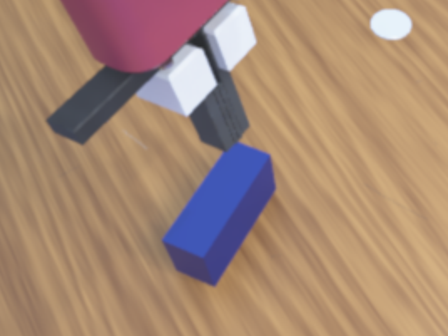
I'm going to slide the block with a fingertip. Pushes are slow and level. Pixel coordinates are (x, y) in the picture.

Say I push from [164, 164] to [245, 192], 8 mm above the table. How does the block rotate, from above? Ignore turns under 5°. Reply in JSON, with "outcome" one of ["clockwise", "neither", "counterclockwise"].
{"outcome": "clockwise"}
